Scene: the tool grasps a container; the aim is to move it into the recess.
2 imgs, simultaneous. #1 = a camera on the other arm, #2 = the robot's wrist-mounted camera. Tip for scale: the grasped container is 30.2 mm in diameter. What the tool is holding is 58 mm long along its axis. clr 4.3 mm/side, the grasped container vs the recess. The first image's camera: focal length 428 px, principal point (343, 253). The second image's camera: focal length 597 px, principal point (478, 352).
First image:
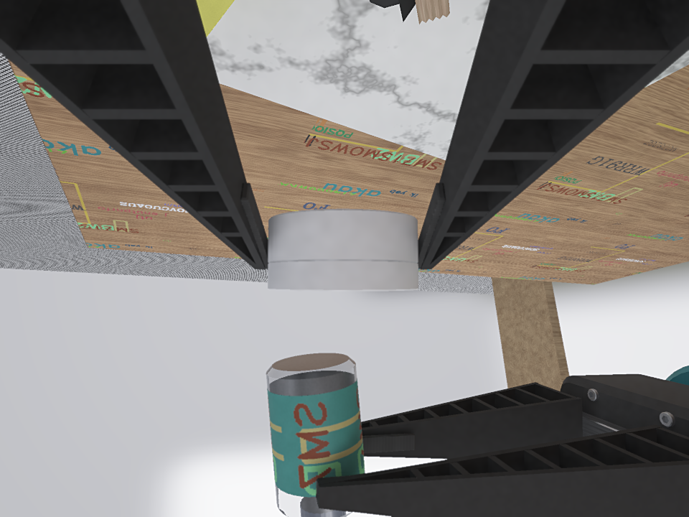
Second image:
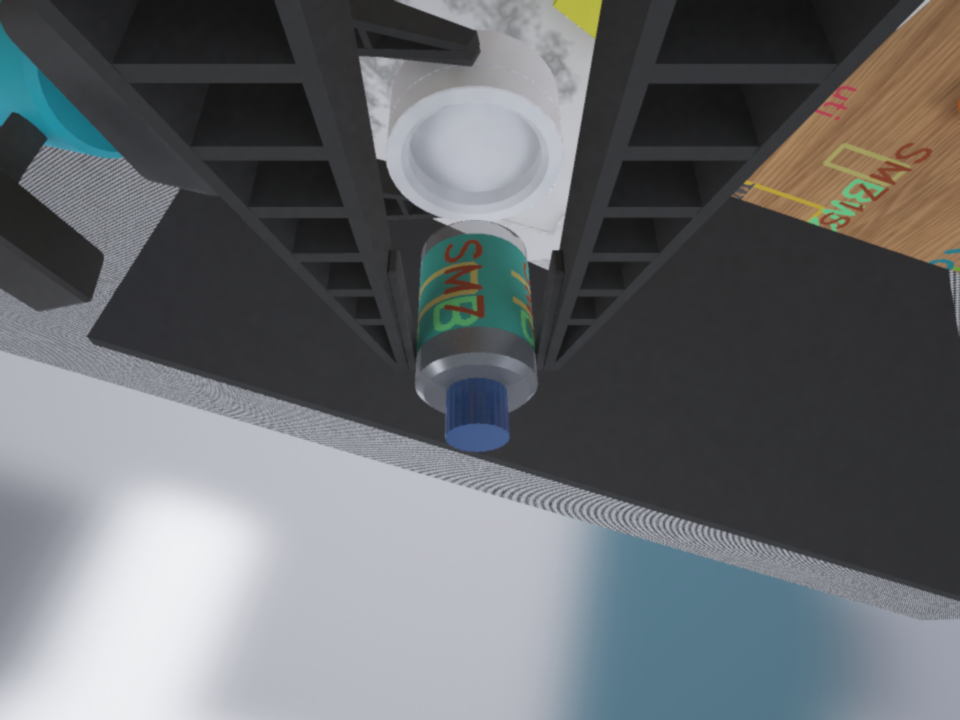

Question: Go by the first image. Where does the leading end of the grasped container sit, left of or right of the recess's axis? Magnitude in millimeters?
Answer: 11.0 mm left
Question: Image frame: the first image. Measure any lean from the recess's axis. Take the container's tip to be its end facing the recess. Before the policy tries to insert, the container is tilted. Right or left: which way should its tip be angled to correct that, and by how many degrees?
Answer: Right, 5 degrees
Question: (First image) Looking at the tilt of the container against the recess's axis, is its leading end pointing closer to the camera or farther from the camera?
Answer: closer
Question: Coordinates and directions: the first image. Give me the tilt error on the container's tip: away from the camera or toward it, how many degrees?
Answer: Toward the camera, 2°
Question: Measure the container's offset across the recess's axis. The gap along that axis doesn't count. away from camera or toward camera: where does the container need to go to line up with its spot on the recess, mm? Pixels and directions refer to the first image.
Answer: away from camera, 2.2 mm
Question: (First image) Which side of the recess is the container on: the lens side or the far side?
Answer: the lens side
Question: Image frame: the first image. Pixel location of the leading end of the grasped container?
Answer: (310, 361)
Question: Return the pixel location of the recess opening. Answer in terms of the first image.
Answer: (343, 289)
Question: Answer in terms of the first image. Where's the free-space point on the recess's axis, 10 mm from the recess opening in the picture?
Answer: (343, 318)
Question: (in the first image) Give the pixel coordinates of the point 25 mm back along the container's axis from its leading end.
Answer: (317, 436)
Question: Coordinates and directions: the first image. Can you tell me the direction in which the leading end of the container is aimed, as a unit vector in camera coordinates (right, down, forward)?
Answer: [-0.09, -1.00, 0.03]
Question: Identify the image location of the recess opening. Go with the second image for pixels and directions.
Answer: (474, 163)
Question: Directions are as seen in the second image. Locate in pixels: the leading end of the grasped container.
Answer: (474, 253)
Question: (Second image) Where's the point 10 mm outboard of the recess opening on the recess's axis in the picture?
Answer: (475, 189)
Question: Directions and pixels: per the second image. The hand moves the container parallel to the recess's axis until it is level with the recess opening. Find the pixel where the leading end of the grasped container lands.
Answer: (474, 191)
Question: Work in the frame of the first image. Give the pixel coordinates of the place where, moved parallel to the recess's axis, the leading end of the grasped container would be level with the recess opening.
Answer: (311, 289)
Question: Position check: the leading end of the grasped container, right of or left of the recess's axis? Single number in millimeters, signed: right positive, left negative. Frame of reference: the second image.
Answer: -0.3
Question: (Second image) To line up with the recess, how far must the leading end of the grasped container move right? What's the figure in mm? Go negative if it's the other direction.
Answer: 0.3
